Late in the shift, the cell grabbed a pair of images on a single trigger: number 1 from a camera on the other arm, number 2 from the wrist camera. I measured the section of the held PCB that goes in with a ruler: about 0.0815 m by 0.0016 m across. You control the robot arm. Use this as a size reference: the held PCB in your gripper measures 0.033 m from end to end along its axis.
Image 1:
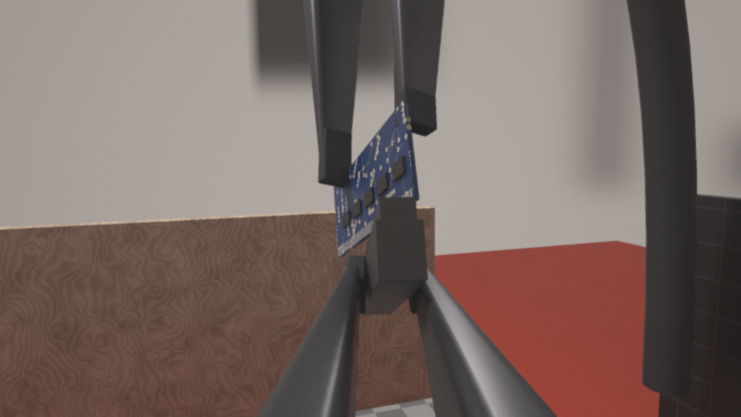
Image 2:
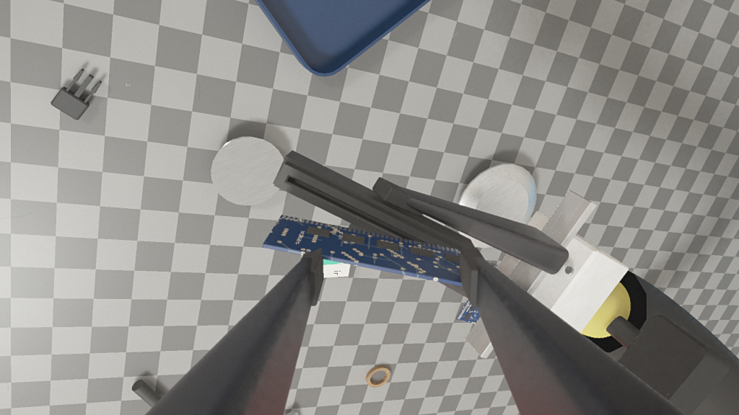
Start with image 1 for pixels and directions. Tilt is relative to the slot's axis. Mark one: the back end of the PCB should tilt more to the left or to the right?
right

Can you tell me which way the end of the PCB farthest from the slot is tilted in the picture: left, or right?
Left

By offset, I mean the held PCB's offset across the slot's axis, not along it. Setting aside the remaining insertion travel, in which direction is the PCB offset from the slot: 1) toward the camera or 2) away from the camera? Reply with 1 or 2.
1

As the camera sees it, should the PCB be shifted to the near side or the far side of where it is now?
the far side

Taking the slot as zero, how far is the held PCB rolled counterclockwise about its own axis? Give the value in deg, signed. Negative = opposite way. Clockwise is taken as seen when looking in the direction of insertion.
16

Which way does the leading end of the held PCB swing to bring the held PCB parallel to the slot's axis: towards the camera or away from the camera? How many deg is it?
Towards, 1°

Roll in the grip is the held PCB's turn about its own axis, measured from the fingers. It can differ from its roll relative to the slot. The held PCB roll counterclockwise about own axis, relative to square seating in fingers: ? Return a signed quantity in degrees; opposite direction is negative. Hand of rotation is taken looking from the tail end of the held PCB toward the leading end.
-12
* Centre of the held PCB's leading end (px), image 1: (370, 234)
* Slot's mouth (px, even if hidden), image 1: (383, 236)
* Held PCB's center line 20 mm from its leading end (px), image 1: (366, 183)
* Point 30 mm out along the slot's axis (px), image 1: (379, 161)
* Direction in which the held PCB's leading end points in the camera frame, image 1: [0.08, 0.95, -0.29]
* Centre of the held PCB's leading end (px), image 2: (375, 234)
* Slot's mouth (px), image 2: (376, 222)
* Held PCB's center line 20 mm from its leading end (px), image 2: (374, 253)
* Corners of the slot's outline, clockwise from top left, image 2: (291, 177), (460, 261), (457, 265), (289, 182)
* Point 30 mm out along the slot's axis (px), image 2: (375, 246)
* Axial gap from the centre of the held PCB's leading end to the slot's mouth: 0.3 mm
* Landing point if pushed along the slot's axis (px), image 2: (375, 234)
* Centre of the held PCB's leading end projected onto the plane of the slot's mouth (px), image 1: (370, 235)
